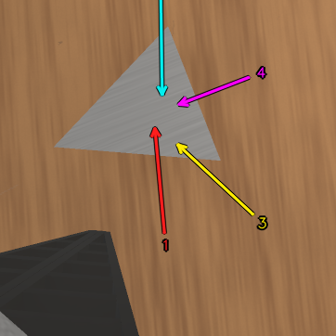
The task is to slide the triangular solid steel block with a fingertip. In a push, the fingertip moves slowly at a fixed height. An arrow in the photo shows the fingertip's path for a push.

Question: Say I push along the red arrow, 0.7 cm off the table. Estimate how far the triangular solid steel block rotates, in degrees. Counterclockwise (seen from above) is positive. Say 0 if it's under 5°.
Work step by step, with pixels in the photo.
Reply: The push goes from (164, 232) to (154, 128).
In the photo, it goes mostly up.
The center of mass is at (152, 113).
The push's line passes through the center of mass.
Pushing up, through the center of mass, slides it with almost no turn.
Answer: 0
